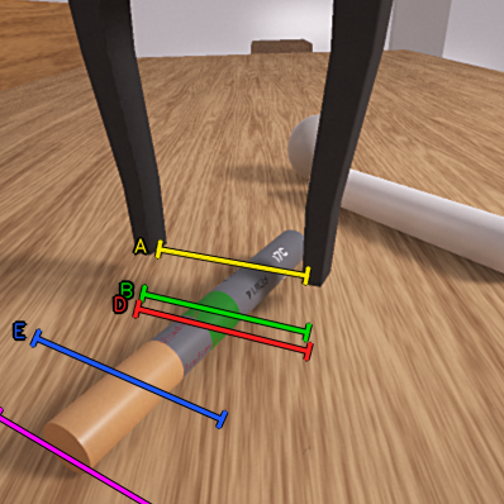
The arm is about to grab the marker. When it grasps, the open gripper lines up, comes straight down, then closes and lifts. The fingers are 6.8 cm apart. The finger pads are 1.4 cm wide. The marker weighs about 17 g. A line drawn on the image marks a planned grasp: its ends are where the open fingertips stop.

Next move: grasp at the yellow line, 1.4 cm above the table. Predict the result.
It slips out as the fingers close.
